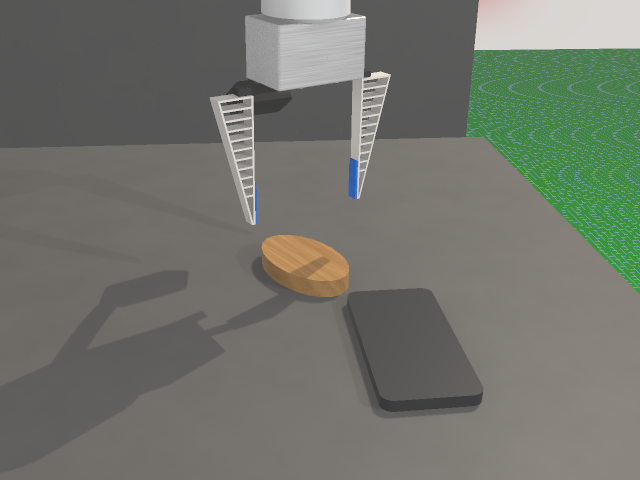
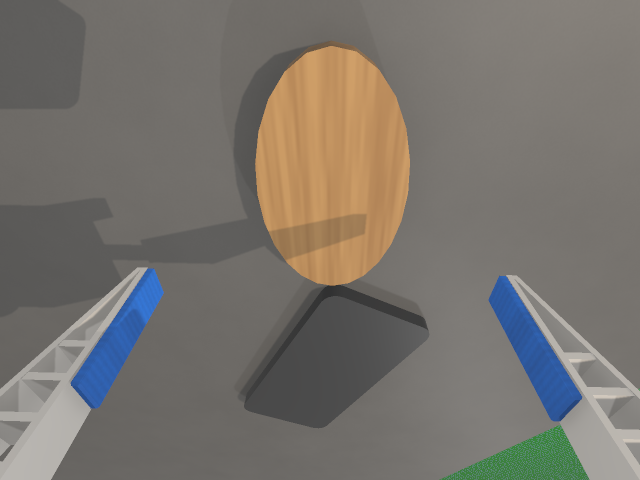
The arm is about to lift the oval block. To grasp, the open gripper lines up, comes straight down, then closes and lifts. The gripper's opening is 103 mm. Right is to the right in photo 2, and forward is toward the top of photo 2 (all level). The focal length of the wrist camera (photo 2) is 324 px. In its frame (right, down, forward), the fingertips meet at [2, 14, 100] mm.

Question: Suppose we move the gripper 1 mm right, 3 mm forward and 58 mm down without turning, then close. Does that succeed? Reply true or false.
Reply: true

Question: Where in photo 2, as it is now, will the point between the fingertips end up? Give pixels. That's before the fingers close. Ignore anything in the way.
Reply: [329, 186]

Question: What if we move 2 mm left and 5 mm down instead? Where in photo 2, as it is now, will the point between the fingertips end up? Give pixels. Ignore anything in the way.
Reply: [318, 272]

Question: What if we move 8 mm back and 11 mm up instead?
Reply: [324, 330]
